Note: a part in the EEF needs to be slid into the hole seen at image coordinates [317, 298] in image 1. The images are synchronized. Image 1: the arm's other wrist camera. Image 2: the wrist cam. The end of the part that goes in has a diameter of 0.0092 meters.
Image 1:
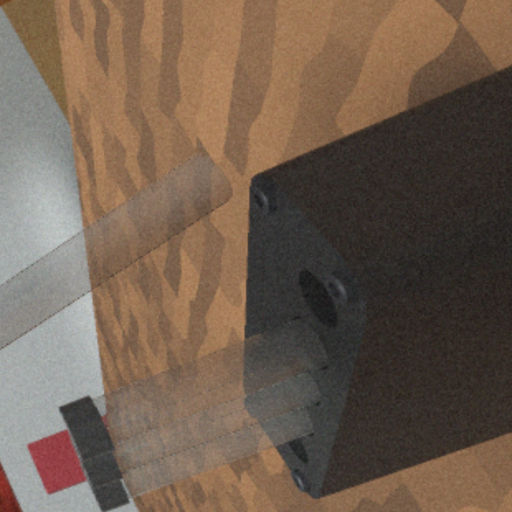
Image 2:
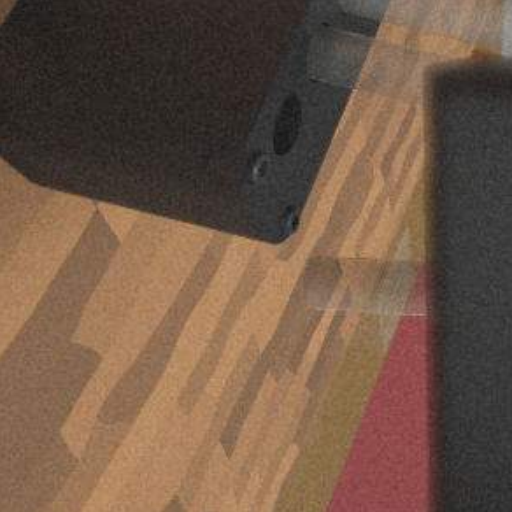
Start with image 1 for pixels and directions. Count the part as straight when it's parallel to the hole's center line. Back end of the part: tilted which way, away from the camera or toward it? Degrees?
Away from the camera, 3°

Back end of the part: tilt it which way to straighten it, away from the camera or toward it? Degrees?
Toward the camera, 3°

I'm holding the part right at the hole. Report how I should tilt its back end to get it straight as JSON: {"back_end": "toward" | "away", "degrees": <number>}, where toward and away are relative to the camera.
{"back_end": "toward", "degrees": 3}

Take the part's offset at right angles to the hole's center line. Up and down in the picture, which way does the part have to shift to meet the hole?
Down

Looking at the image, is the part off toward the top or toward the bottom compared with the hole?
It's off toward the top of the image.

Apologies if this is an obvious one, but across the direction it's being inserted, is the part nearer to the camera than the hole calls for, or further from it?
nearer

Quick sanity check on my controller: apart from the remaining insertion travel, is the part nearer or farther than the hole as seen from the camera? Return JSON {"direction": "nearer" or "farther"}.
{"direction": "nearer"}

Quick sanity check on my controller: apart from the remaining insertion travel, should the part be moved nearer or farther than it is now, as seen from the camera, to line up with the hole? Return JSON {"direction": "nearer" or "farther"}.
{"direction": "farther"}

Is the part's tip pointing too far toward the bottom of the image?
No

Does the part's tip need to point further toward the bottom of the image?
Yes
